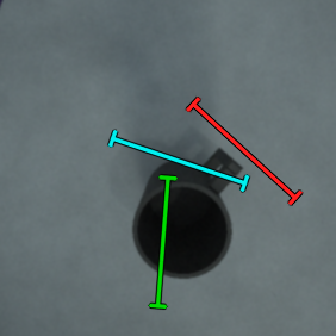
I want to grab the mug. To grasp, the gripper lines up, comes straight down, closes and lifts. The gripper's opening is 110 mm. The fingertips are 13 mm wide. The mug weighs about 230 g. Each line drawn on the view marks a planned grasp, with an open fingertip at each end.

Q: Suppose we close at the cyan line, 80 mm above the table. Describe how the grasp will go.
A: It's held firmly, and lifts cleanly.
